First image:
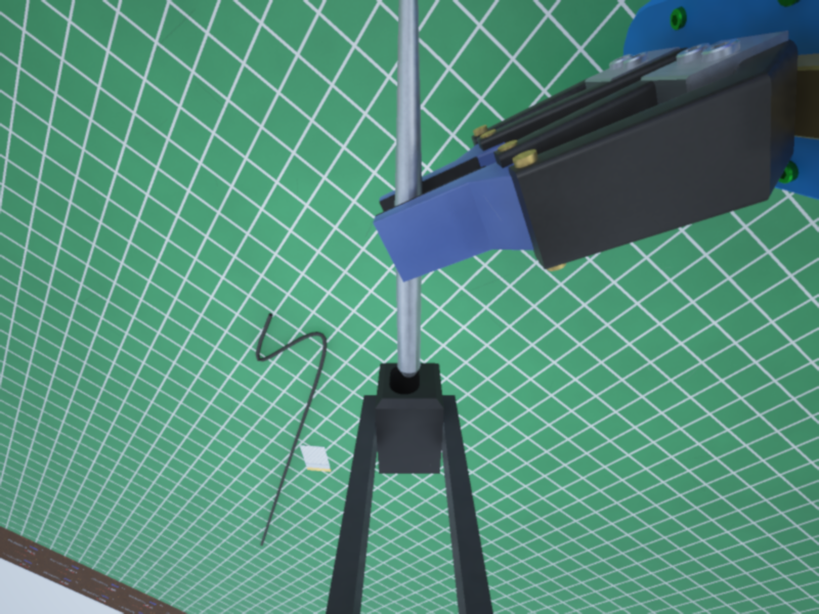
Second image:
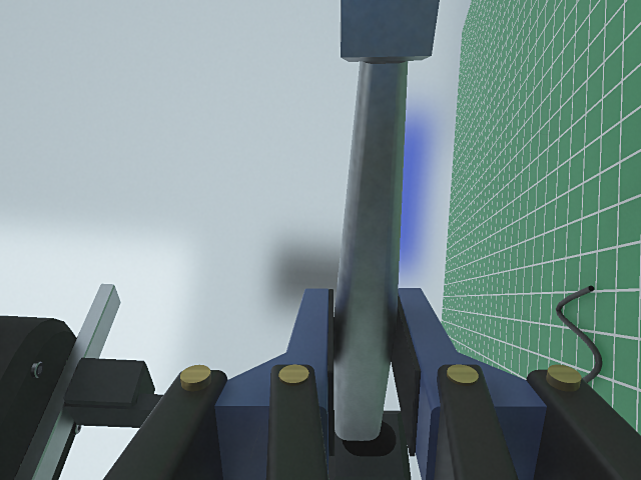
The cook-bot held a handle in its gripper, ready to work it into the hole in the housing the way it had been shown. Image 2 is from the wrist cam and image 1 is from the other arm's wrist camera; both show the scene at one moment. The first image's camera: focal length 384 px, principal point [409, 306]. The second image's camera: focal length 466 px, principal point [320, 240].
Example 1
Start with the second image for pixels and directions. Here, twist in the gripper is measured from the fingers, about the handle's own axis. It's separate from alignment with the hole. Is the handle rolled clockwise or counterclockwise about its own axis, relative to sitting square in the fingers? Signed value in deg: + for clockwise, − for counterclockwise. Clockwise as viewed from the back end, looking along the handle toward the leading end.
0.0
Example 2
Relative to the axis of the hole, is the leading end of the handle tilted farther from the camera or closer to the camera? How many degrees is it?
0.0 degrees
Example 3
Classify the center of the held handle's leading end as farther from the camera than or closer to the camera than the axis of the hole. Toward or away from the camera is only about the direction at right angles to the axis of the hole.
closer
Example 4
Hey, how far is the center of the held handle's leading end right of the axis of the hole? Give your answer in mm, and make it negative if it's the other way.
-3.7
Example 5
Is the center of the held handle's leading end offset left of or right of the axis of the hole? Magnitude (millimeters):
left, 3.7 mm
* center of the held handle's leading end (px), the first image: [408, 369]
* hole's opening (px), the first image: [404, 378]
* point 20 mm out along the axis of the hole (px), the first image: [404, 333]
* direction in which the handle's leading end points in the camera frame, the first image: [0.00, 0.87, 0.50]
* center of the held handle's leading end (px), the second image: [356, 432]
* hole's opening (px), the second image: [368, 437]
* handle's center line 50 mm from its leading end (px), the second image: [363, 339]
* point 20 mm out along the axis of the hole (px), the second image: [372, 408]
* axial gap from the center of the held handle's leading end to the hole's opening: 7.6 mm
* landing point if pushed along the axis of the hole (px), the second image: [356, 443]
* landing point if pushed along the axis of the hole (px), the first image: [408, 386]
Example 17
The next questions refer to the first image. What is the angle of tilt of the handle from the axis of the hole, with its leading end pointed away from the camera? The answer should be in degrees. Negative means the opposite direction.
0.0
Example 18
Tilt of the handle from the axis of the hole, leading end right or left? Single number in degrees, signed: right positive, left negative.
0.0
